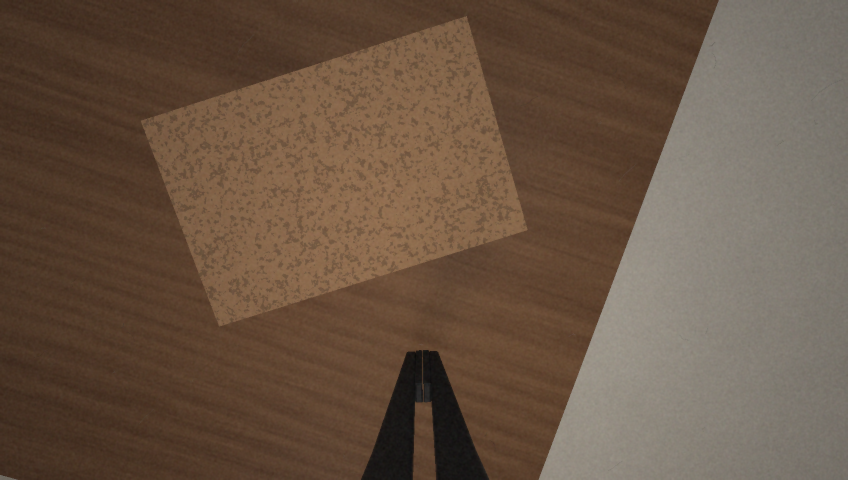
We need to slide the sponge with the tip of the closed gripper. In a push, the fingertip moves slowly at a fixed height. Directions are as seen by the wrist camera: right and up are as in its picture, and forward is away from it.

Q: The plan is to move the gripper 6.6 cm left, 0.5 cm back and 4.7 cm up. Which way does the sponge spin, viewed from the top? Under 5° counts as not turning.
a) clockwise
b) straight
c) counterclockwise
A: a
